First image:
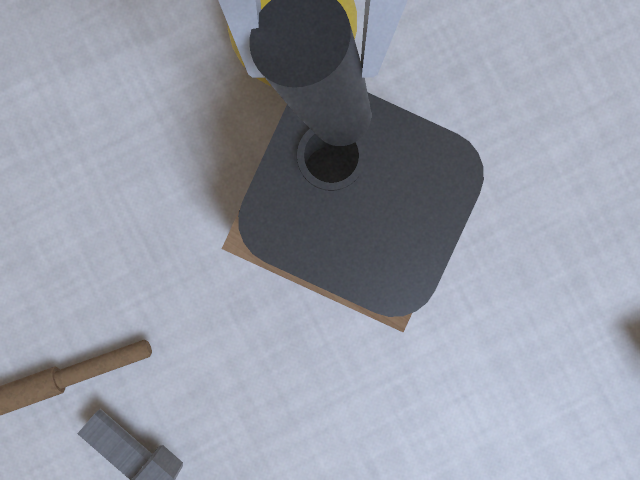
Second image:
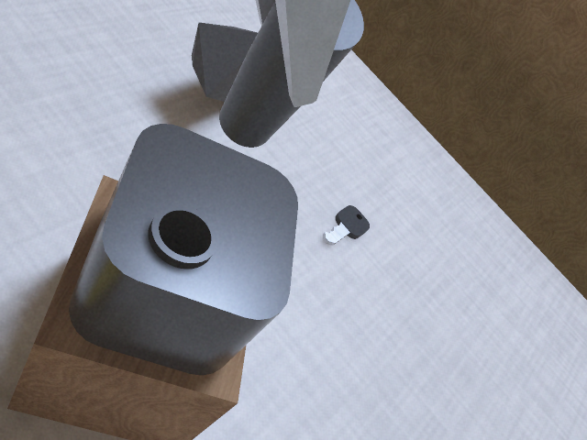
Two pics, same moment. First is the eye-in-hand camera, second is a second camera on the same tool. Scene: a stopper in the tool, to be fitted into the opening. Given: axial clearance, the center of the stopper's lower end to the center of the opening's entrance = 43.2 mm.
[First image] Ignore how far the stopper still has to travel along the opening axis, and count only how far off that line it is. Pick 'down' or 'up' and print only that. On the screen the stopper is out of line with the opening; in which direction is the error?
up
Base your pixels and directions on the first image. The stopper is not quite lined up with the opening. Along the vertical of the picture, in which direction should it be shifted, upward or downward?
Downward
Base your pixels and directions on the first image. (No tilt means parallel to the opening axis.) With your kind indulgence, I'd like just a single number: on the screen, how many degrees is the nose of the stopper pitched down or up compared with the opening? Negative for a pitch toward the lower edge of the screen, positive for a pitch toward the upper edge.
-8°
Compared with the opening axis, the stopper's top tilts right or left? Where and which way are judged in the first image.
Left
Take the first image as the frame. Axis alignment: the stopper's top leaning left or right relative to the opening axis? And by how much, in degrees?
Left, 12 degrees
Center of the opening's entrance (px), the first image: (331, 155)
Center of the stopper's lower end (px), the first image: (341, 117)
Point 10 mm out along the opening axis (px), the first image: (332, 150)
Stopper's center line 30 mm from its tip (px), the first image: (308, 54)
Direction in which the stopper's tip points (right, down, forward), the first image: [0.21, 0.13, 0.97]
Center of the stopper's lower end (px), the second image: (246, 122)
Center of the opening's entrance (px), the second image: (185, 233)
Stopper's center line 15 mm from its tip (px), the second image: (273, 83)
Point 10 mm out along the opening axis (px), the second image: (199, 212)
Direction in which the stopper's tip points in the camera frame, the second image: [-0.40, 0.36, 0.84]
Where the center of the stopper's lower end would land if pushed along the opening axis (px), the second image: (177, 230)
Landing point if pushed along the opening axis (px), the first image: (334, 147)
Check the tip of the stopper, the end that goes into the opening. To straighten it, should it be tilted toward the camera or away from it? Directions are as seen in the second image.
Toward the camera
